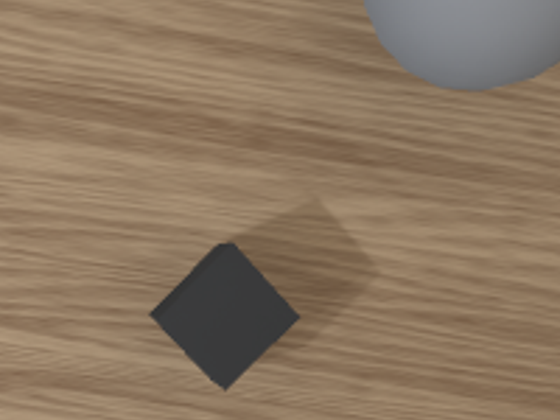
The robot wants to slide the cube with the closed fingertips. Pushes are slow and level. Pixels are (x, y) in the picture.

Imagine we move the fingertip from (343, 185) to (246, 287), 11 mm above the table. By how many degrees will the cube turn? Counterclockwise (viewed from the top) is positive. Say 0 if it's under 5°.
0
